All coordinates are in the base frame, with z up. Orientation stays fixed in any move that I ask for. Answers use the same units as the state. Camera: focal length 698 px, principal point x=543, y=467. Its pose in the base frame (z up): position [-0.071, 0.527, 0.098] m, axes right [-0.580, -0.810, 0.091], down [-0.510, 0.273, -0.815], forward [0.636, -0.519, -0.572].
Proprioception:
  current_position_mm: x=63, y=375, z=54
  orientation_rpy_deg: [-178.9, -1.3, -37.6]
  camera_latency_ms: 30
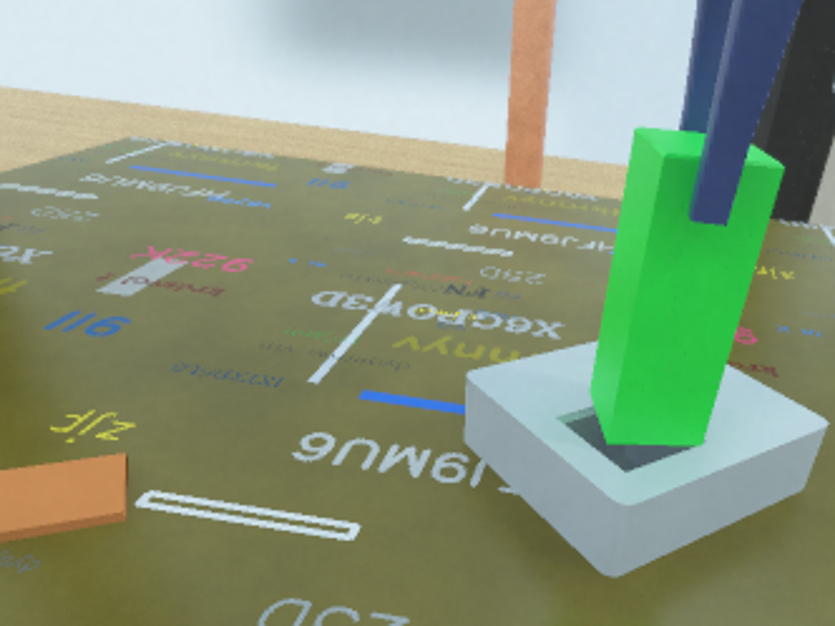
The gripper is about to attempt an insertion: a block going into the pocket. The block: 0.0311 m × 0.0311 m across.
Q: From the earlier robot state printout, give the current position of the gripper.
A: x=63, y=375, z=54
